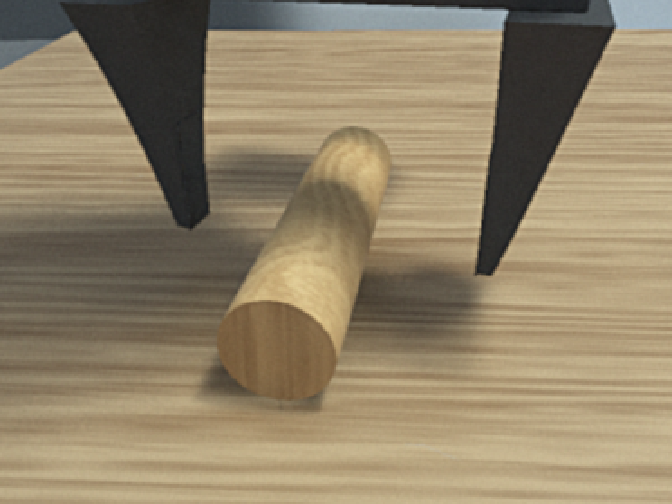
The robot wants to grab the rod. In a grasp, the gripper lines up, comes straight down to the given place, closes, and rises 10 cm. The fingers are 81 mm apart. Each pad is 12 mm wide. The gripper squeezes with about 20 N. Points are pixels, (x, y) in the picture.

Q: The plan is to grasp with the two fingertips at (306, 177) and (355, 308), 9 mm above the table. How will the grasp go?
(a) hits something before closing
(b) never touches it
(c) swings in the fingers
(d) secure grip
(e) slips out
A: a
